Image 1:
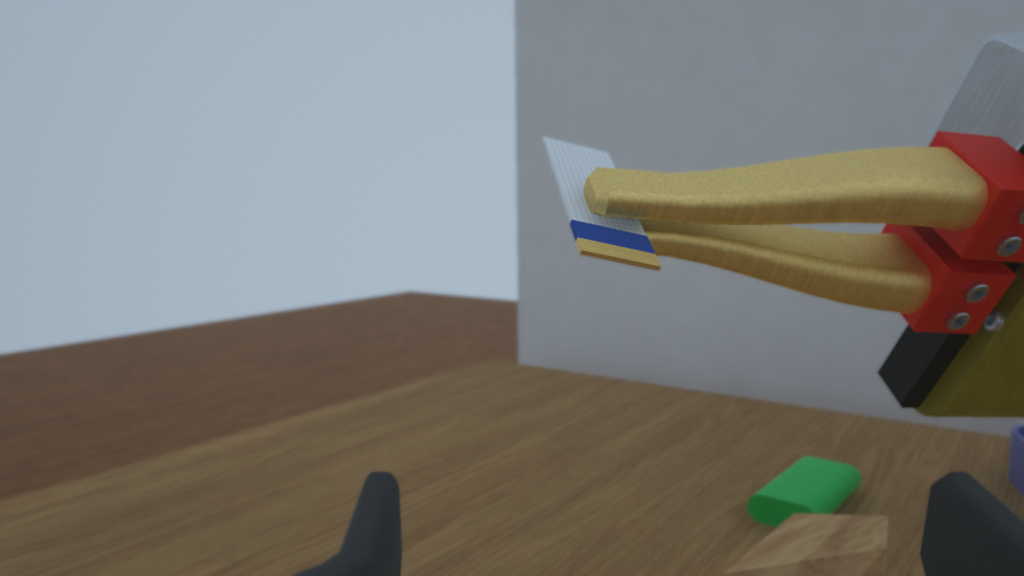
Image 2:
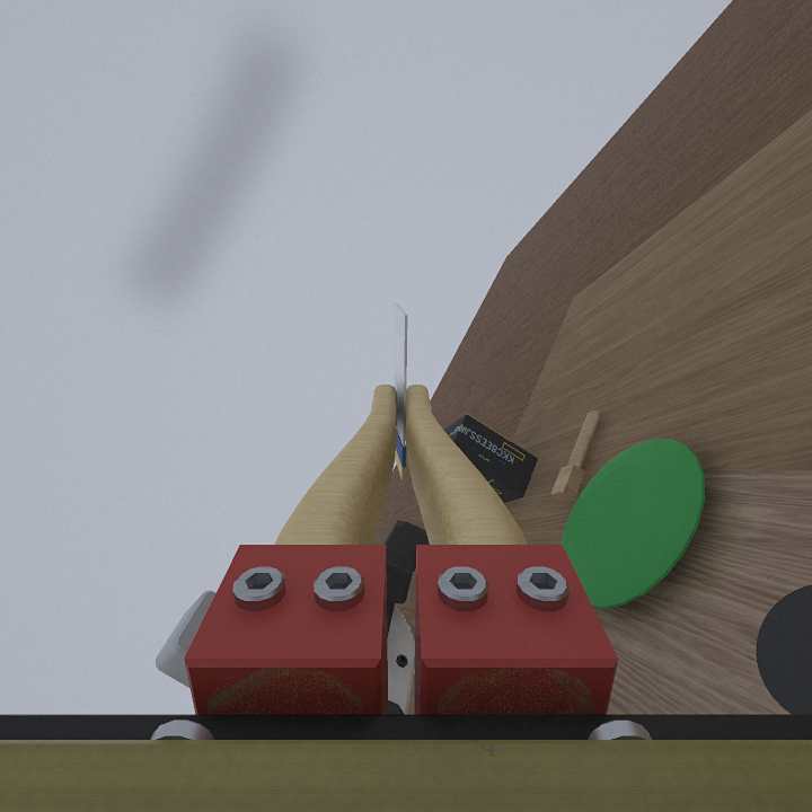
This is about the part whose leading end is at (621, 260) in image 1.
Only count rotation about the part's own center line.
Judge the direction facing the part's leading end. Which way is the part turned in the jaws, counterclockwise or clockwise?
Clockwise
